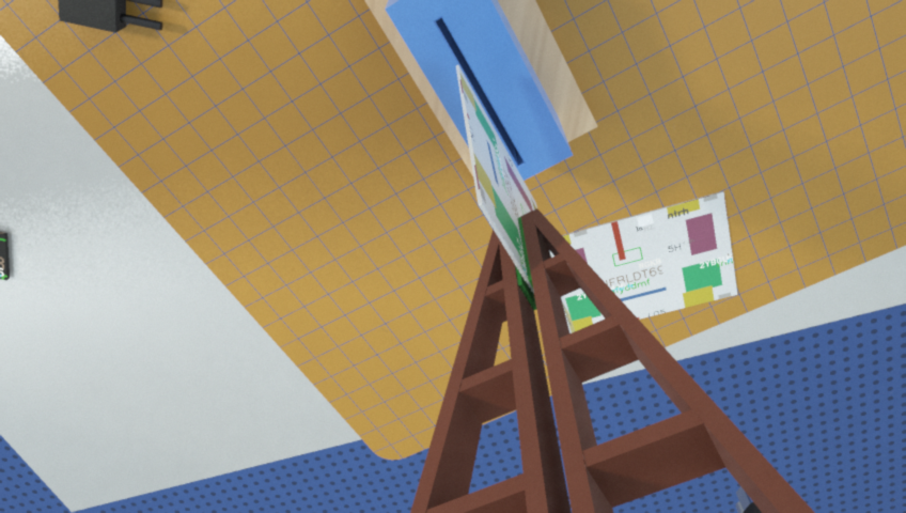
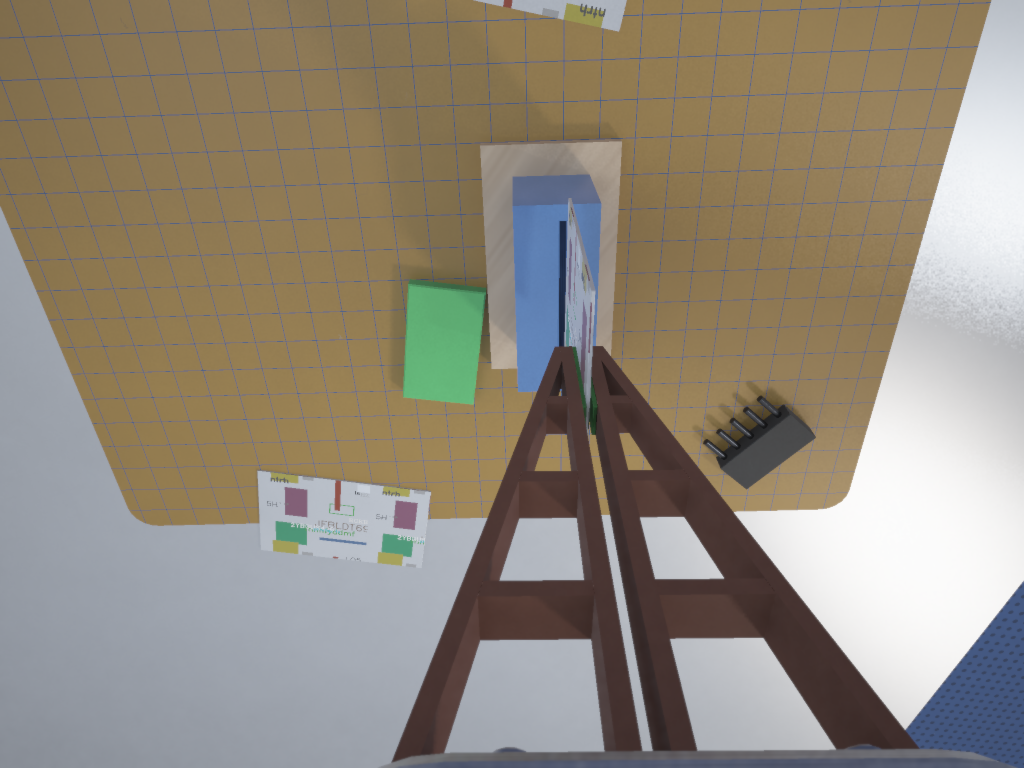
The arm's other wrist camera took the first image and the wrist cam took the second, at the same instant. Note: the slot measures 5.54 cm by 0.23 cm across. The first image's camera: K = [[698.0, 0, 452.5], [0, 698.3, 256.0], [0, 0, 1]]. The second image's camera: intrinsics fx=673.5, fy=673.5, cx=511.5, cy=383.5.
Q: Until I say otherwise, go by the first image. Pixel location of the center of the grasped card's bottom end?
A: (498, 137)
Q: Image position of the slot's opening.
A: (482, 96)
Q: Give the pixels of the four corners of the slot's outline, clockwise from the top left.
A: (435, 22), (441, 18), (524, 163), (518, 166)
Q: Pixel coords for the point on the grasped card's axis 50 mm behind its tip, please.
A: (517, 216)
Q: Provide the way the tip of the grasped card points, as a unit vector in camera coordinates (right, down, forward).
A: [-0.05, -0.55, 0.84]
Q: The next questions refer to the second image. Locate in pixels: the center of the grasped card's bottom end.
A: (567, 280)
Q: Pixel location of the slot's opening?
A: (562, 298)
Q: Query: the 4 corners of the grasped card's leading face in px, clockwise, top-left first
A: (568, 202), (571, 202), (566, 350), (564, 350)
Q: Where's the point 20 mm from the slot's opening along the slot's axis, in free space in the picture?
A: (566, 322)
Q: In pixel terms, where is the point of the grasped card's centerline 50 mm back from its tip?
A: (577, 341)
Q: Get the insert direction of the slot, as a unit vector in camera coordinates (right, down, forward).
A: [0.00, -0.51, 0.86]
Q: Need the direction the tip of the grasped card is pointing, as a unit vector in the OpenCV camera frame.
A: [0.02, -0.46, 0.89]
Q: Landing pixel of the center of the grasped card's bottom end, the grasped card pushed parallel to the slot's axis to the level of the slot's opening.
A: (565, 268)
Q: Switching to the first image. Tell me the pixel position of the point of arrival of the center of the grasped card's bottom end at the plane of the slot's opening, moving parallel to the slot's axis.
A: (496, 125)
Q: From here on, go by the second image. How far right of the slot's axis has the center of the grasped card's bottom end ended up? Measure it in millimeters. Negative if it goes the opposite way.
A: 3
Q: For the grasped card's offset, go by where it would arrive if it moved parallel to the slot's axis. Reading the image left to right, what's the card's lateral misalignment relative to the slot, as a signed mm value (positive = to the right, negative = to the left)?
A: +3 mm
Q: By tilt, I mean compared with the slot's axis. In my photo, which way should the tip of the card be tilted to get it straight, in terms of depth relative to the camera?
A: Toward the camera
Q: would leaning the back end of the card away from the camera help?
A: yes
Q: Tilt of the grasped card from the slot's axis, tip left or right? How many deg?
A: right, 1°
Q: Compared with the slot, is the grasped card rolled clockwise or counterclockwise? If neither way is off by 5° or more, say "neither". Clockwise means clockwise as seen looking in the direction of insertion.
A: neither
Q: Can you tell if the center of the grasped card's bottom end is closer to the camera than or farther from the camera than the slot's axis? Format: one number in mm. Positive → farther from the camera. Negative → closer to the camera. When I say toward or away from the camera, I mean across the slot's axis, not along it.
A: -11
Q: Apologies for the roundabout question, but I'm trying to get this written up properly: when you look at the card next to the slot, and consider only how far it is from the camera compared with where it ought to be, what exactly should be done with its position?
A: Move it farther from the camera
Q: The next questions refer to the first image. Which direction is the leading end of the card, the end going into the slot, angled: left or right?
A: left
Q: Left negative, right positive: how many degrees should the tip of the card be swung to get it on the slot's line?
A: 2°
